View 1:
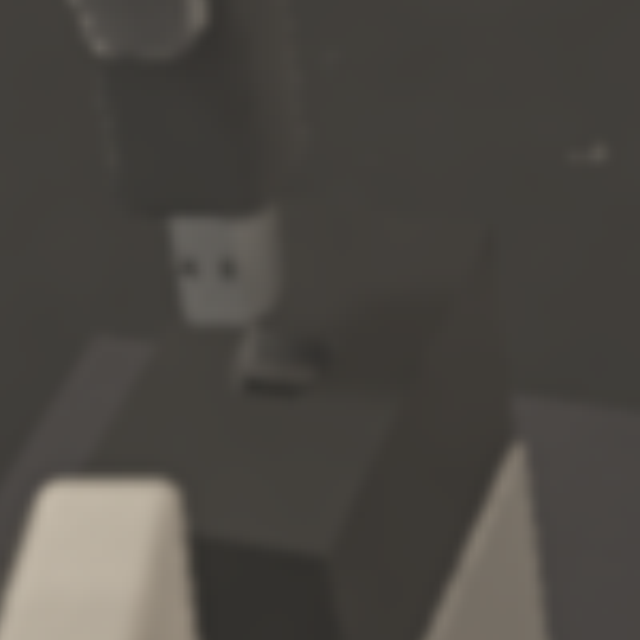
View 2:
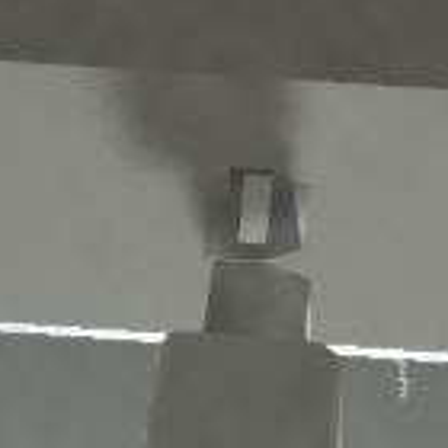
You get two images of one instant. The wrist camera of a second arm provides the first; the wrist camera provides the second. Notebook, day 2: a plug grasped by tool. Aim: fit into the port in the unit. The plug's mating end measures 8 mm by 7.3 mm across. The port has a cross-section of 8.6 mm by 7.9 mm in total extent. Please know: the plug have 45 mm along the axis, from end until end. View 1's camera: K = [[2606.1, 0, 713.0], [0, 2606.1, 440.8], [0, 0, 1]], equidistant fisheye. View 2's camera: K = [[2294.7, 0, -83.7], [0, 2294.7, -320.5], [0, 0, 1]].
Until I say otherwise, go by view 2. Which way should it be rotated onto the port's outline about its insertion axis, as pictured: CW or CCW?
CW
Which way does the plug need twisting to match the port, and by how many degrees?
Clockwise, 5.2°
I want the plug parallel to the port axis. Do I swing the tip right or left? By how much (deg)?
8.4° left
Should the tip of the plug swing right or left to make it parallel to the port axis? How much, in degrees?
8.4° left
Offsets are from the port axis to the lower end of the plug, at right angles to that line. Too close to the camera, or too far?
Too far.
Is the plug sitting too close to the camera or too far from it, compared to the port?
Too far
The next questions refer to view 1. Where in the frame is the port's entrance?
(278, 365)
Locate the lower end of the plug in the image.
(230, 303)
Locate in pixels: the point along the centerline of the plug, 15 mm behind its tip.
(207, 151)
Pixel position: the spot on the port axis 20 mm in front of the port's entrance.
(244, 184)
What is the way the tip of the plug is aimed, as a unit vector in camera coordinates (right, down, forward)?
[0.03, 0.83, 0.56]
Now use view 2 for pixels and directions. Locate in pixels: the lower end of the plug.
(262, 303)
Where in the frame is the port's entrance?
(256, 215)
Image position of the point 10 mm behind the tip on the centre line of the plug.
(252, 389)
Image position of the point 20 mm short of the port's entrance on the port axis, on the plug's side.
(276, 378)
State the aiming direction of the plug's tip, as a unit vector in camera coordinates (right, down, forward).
[0.21, -0.39, 0.90]
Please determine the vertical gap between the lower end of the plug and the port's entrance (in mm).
6.8
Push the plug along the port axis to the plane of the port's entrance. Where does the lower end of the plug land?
(255, 251)
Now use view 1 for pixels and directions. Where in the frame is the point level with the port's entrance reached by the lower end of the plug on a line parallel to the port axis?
(241, 362)
